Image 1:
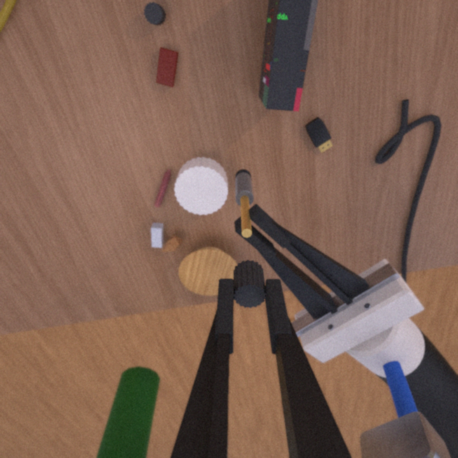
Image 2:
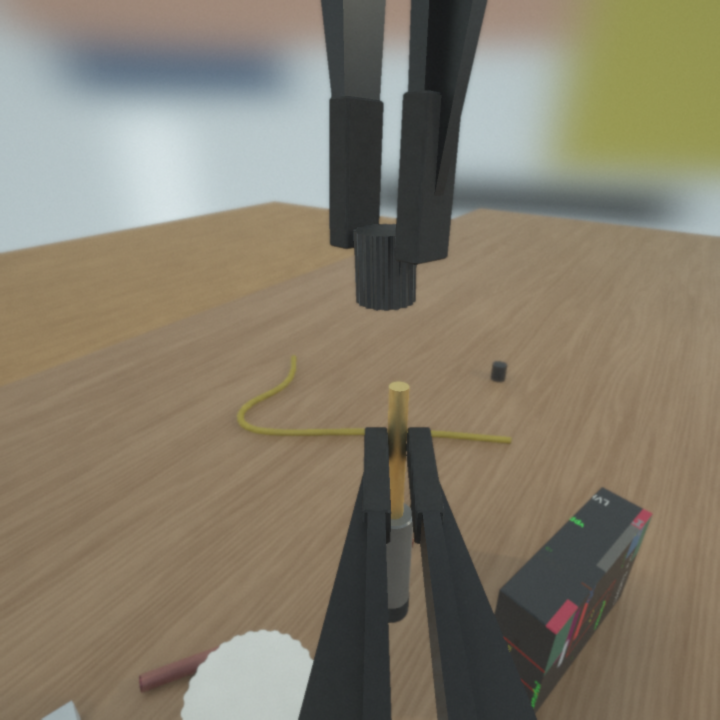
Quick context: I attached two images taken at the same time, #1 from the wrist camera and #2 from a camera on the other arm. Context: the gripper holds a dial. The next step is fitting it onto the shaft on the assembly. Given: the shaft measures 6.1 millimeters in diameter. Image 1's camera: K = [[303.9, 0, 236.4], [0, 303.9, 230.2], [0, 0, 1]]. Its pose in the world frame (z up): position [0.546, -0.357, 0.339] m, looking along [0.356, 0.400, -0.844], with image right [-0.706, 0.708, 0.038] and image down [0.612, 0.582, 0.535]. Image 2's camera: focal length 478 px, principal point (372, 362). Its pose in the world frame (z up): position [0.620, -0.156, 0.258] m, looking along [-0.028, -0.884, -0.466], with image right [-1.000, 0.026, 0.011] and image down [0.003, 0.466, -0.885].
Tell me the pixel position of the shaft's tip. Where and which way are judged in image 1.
(246, 233)
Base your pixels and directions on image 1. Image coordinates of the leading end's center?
(248, 271)
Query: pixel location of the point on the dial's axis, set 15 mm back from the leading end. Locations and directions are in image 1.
(249, 291)
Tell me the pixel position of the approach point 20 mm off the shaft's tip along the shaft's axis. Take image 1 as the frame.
(248, 252)
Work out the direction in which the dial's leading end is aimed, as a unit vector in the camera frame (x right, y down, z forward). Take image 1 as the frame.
[0.00, -0.54, 0.84]
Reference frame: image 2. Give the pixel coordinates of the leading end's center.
(385, 300)
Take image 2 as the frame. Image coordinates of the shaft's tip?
(399, 386)
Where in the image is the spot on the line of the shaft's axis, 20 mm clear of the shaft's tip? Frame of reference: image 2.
(401, 323)
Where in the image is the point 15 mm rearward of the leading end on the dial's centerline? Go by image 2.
(385, 243)
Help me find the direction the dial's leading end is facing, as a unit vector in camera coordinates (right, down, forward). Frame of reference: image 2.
[0.02, 0.89, 0.45]
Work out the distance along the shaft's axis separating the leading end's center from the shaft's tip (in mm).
28.3 mm
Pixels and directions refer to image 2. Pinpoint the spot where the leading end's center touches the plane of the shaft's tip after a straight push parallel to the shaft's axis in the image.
(383, 394)
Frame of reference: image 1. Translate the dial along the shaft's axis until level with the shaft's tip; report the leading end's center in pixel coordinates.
(246, 242)
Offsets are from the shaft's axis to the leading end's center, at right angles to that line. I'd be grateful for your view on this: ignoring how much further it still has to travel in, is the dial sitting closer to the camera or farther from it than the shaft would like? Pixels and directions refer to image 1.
farther
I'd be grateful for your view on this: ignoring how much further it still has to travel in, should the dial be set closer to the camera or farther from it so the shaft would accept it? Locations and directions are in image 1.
closer
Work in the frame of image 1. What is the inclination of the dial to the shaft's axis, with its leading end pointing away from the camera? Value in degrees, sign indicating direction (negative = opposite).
-2.4
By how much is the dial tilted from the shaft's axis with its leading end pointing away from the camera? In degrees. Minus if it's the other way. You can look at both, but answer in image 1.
-2.4
